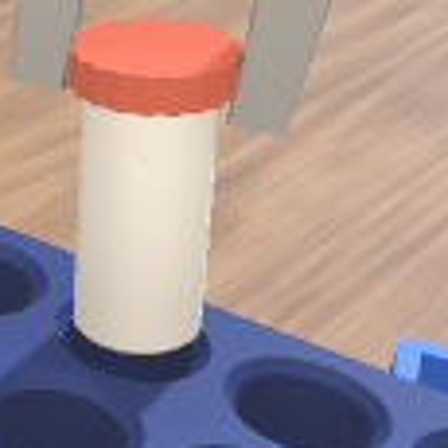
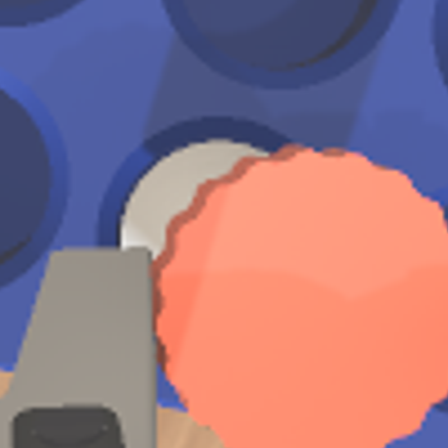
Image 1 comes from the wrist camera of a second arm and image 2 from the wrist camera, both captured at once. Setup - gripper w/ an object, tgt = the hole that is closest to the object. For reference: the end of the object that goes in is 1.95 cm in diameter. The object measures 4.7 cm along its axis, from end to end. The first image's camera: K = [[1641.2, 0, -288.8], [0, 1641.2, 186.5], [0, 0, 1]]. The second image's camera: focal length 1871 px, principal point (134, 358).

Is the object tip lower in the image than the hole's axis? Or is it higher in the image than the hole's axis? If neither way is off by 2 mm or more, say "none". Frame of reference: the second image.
none
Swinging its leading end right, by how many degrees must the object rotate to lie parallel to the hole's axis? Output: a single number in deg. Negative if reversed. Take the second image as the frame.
8
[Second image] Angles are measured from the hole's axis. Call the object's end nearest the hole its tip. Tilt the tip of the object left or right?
Right
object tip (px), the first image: (135, 324)
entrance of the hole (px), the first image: (132, 335)
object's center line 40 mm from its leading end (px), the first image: (151, 90)
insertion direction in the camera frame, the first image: [-0.07, 0.86, 0.50]
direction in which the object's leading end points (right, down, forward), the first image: [0.05, 0.90, 0.44]
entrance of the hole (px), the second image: (217, 239)
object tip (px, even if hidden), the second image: (216, 238)
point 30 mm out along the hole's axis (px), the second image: (225, 274)
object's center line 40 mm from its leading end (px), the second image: (297, 299)
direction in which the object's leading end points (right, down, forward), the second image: [-0.12, -0.18, 0.98]
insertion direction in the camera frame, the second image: [0.02, -0.16, 0.99]
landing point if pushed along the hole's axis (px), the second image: (216, 236)
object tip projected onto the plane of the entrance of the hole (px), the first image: (132, 337)
